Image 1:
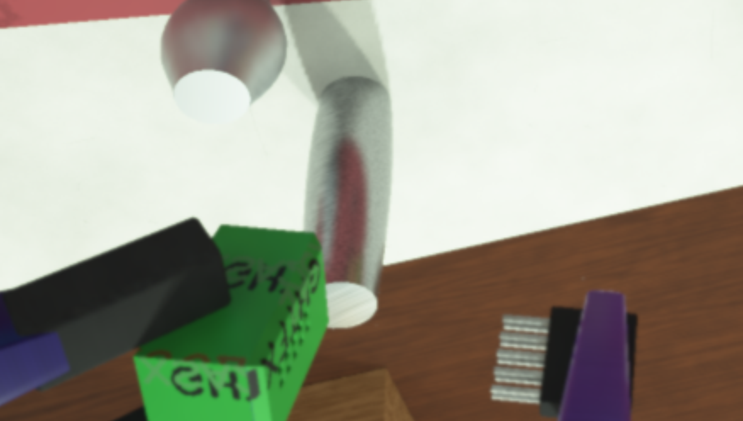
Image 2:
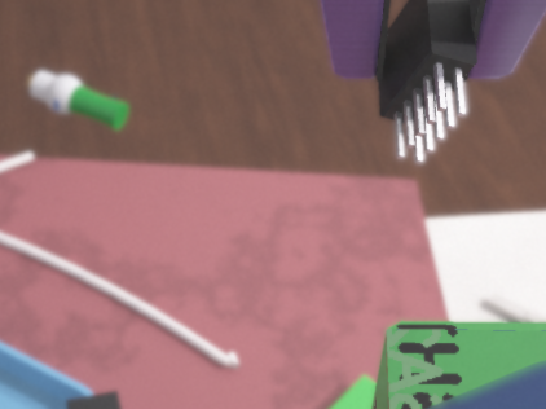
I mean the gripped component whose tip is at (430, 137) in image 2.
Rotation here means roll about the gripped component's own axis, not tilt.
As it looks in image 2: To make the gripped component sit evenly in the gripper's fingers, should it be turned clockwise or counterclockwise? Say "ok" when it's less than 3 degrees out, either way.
Counterclockwise
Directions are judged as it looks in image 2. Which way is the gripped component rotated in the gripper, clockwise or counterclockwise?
Clockwise
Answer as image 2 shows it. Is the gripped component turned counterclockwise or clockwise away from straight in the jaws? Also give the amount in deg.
Clockwise, 22 degrees
